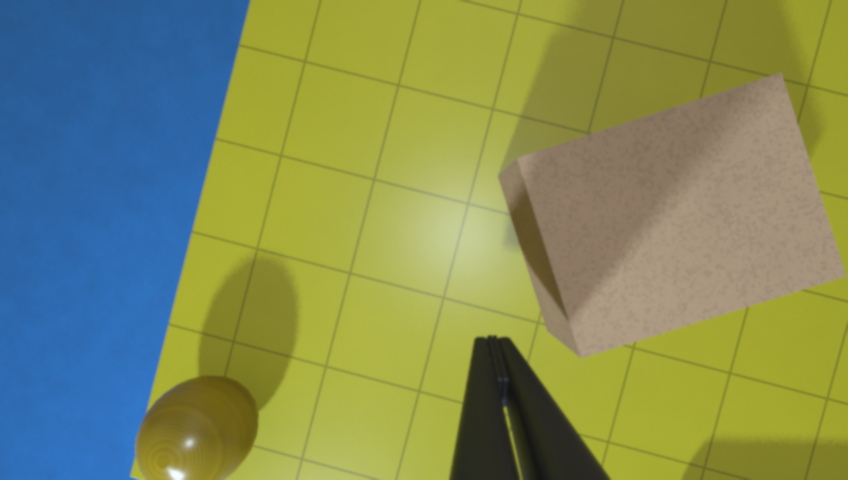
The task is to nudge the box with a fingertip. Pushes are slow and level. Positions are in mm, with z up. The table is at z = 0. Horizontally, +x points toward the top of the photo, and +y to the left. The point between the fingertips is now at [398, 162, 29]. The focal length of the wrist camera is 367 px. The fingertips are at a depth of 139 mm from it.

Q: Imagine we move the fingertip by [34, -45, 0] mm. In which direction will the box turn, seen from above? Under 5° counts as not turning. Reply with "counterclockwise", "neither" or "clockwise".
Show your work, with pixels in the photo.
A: The push goes from [491, 347] to [610, 258].
In the photo, it goes mostly right.
The center of mass is at [648, 219]. Projected to the push's height, it's at [664, 217].
The push's line passes through the center of mass.
Pushing right, through the center of mass, slides it with almost no turn.
Answer: neither

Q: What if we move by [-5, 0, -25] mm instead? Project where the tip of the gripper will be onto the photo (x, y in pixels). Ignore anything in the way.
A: [481, 341]

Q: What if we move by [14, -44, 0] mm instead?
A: [609, 310]
